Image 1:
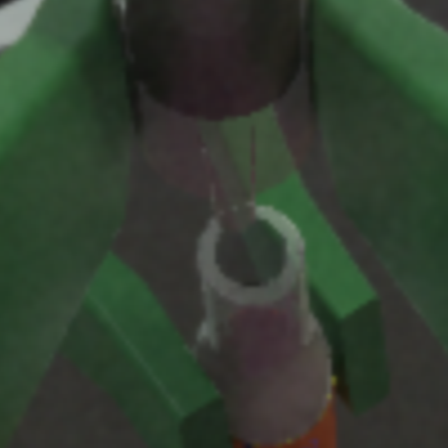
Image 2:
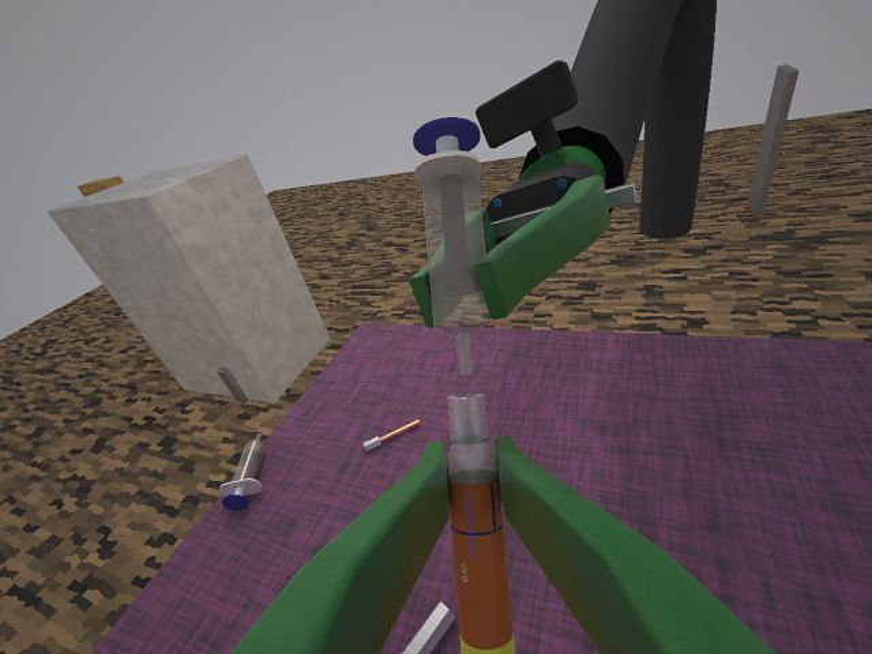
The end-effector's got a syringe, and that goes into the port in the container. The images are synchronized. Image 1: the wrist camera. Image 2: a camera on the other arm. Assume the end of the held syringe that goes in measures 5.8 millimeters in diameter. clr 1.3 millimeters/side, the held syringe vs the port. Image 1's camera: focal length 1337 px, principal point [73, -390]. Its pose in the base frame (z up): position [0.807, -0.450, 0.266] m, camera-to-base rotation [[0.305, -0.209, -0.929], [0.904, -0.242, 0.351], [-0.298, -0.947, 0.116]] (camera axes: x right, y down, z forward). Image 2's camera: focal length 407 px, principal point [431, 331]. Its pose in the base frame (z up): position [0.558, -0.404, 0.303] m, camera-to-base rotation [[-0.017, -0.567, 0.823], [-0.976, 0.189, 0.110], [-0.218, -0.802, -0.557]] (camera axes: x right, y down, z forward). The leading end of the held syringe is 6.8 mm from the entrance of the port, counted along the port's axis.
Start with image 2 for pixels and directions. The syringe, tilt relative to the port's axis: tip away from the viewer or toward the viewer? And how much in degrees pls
Away, 0.2°
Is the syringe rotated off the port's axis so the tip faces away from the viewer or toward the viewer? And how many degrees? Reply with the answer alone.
Away, 0.2°
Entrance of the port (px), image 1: [250, 251]
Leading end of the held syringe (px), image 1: [235, 212]
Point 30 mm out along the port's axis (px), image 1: [232, 79]
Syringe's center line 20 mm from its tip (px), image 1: [222, 96]
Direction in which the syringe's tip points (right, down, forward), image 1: [0.13, 0.84, 0.53]
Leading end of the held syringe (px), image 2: [467, 374]
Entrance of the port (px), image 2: [466, 395]
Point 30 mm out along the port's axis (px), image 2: [458, 305]
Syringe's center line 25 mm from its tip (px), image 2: [460, 299]
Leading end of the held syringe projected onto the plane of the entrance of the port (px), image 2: [468, 395]
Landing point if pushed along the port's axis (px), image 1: [239, 247]
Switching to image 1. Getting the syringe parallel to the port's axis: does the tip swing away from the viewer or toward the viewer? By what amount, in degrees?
Away, 0.2°
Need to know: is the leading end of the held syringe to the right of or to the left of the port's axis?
Left
